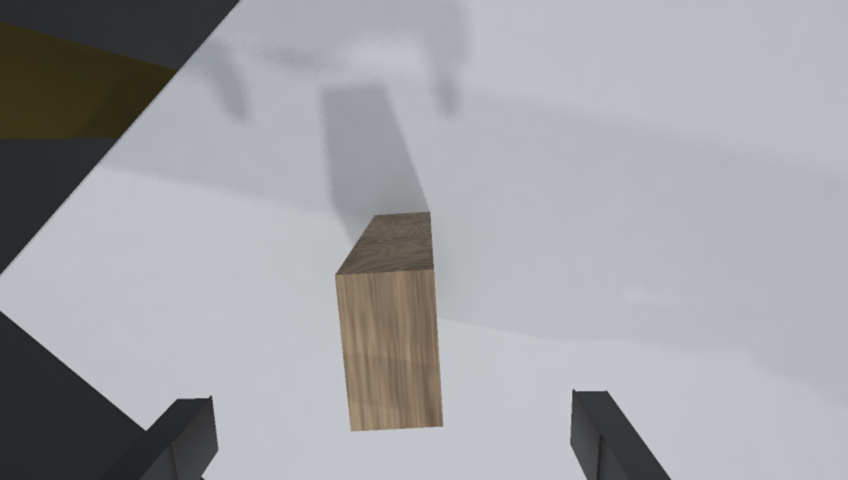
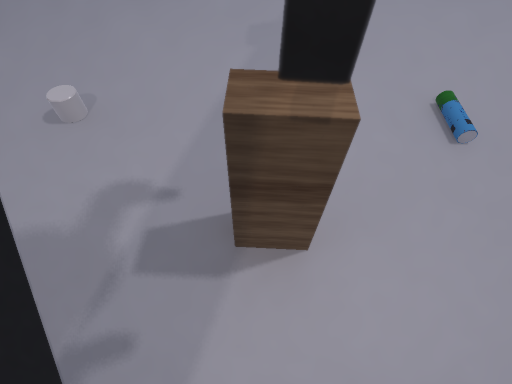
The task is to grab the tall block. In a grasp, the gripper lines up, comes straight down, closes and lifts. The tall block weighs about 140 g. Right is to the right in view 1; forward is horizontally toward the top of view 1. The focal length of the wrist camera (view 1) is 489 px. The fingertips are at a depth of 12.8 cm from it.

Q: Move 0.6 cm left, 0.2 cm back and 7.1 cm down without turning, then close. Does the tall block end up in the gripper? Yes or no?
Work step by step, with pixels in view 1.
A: Open fingertips: (276, 328) and (505, 323)
Their height above the table: 9.5 cm
Way in: clear.
The fingers overlap it by 3.3 cm from their tips.
Width at the pads: 3.2 cm
Once gripped, the pads press on it head-on.
Weight: about 140 g
Center of mass: (400, 294), 0.3 cm horizontally from the middle of where it's gripped
The pads can hold that.
Answer: Yes

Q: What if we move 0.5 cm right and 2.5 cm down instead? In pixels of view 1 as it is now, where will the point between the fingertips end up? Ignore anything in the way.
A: (412, 373)

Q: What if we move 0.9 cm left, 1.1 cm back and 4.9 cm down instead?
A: (376, 371)

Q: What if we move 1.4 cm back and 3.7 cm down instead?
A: (400, 396)

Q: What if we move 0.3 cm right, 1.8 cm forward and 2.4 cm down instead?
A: (406, 321)

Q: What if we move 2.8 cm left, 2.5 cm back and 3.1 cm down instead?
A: (315, 437)

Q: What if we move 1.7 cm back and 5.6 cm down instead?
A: (403, 378)

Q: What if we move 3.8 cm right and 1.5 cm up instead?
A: (554, 455)
